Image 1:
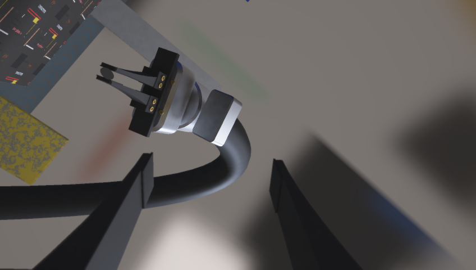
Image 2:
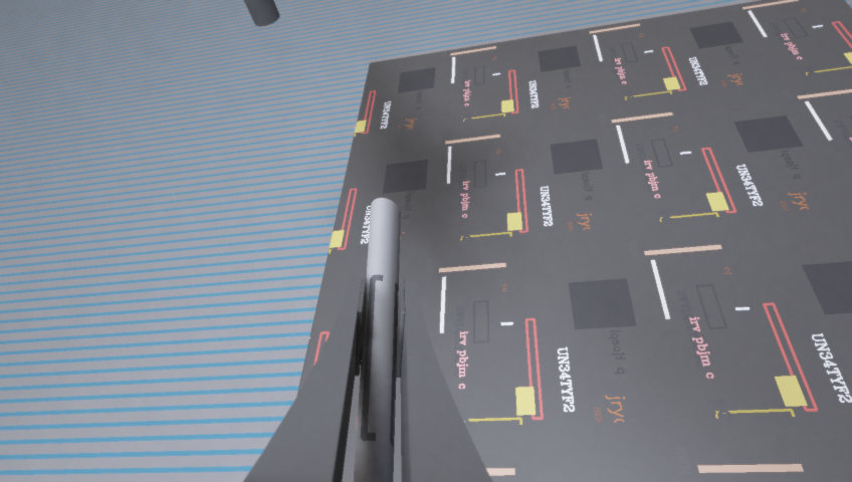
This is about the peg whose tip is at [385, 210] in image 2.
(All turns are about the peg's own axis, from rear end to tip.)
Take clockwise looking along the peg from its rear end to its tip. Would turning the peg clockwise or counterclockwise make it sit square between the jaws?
Clockwise
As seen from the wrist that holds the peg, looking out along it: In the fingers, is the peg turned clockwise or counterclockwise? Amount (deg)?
Counterclockwise, 21°
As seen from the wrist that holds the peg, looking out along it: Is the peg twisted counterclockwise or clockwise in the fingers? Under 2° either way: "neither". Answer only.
Counterclockwise
